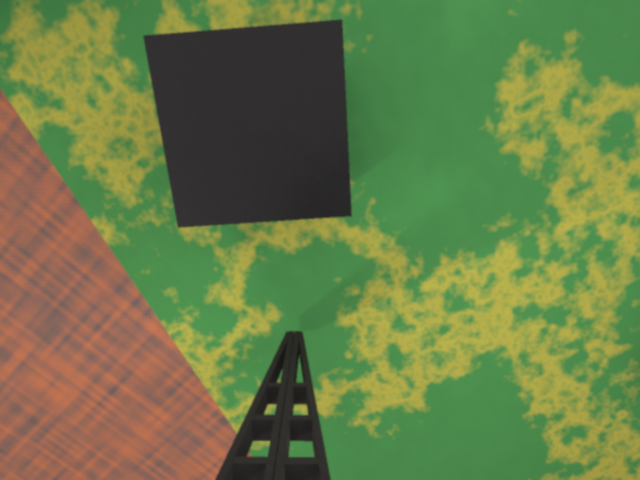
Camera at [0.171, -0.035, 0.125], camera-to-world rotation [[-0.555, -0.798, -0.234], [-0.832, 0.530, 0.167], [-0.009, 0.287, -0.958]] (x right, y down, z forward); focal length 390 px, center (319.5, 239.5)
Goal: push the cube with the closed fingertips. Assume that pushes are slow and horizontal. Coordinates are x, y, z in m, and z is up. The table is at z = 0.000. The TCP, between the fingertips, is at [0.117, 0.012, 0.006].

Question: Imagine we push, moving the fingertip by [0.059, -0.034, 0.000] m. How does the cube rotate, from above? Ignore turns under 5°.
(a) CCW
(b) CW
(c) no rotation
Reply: c
